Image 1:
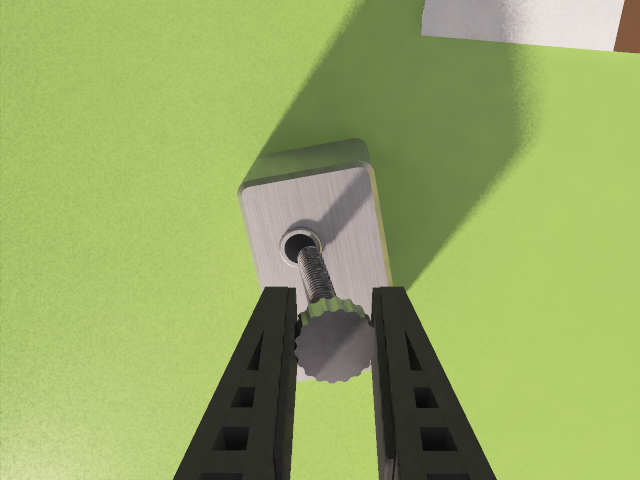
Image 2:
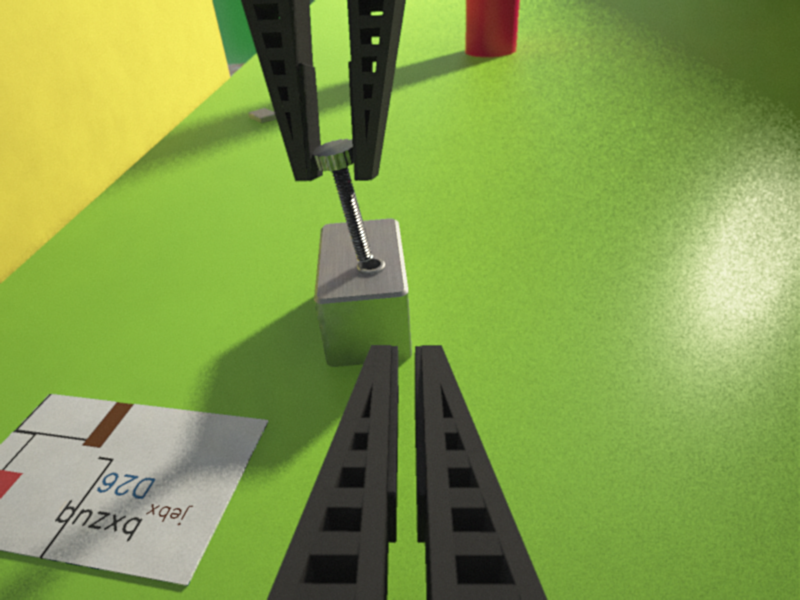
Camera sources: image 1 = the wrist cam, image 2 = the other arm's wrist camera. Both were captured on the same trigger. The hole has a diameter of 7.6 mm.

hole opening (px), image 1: (300, 248)
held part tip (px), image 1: (309, 257)
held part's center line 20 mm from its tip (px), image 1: (320, 292)
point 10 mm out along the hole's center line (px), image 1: (297, 264)
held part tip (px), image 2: (365, 258)
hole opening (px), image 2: (370, 264)
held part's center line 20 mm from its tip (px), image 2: (351, 209)
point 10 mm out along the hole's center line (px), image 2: (368, 240)
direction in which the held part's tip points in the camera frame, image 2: [0.20, 0.79, 0.57]
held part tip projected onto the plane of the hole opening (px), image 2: (365, 261)
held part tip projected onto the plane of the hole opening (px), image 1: (309, 255)
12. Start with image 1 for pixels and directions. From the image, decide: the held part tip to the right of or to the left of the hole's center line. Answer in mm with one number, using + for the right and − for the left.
2.4
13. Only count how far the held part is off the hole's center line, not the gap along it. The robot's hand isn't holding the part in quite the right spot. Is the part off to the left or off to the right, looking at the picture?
It's off to the right.
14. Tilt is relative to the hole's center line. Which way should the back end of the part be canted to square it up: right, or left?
It should be canted left.
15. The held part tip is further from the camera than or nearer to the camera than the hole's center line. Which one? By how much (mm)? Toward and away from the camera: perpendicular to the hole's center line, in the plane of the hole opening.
1.2 mm further
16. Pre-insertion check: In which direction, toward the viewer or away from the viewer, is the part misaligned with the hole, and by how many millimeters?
Away from the viewer, 1.2 mm
